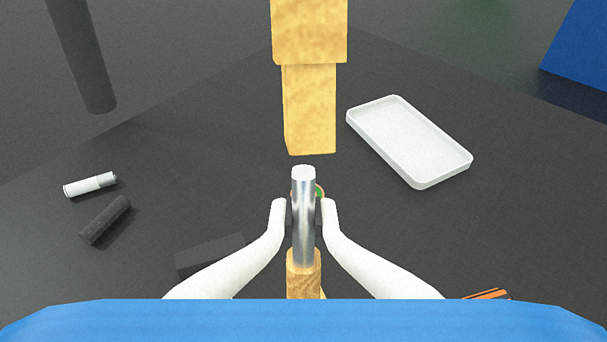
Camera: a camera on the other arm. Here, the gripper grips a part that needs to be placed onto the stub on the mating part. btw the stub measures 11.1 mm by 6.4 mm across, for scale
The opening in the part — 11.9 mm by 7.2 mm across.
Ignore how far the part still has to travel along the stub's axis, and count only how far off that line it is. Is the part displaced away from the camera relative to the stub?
No

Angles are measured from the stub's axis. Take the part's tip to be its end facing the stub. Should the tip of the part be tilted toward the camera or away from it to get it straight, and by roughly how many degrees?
Away from the camera, 4°

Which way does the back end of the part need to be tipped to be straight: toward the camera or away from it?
The back end needs to be tipped toward the camera.

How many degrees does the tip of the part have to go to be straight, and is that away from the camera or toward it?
4°, away from the camera

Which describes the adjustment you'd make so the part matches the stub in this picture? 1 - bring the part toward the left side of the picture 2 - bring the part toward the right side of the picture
1

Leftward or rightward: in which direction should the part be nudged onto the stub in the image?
Leftward
